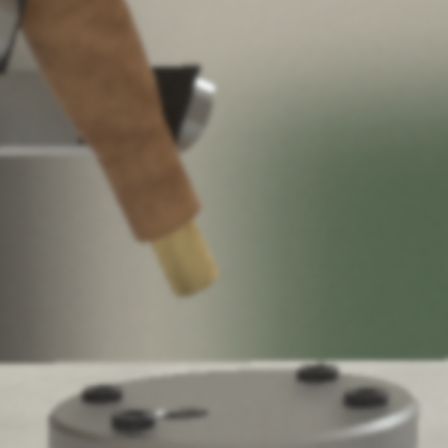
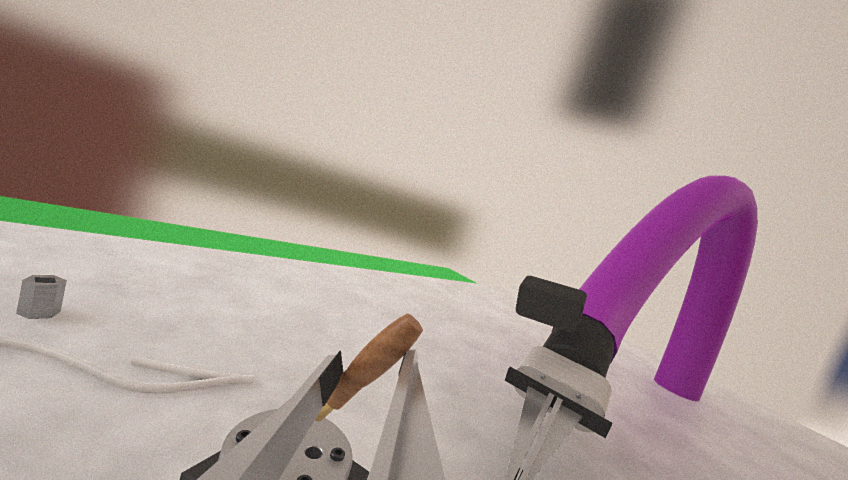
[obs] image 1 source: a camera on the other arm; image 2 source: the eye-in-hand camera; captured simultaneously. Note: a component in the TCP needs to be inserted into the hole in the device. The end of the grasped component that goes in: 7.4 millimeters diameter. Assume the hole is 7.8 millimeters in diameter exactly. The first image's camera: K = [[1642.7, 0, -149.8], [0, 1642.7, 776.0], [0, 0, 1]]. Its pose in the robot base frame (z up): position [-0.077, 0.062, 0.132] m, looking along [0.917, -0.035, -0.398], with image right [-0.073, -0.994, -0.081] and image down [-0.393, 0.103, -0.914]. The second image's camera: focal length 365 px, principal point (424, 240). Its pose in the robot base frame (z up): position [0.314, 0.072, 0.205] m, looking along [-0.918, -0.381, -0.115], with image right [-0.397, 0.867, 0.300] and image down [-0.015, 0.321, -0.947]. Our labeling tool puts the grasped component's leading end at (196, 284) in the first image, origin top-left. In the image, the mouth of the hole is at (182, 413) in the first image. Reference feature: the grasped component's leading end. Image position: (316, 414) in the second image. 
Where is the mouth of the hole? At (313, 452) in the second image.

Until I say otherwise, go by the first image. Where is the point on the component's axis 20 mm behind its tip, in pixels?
(143, 168)

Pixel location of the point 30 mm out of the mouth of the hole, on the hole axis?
(182, 213)

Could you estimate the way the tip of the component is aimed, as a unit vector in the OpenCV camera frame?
[0.50, 0.70, 0.51]

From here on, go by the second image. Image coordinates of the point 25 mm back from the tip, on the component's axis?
(354, 378)

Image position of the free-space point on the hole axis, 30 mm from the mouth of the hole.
(331, 393)

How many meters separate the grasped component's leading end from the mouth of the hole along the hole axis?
0.0192 m

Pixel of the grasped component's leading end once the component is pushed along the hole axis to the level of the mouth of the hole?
(305, 451)

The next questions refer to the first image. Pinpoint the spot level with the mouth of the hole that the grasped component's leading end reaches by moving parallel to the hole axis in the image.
(196, 408)

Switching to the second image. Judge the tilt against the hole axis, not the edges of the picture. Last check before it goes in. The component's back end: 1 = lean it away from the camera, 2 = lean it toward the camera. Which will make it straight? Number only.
1

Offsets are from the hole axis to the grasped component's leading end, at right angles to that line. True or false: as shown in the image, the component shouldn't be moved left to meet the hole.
True

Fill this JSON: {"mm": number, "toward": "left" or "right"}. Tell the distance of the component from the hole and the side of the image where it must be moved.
{"mm": 3.8, "toward": "right"}

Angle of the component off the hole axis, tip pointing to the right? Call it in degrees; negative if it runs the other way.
-27.5

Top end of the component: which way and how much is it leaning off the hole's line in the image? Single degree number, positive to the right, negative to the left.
27.5°

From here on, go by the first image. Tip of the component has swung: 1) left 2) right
2
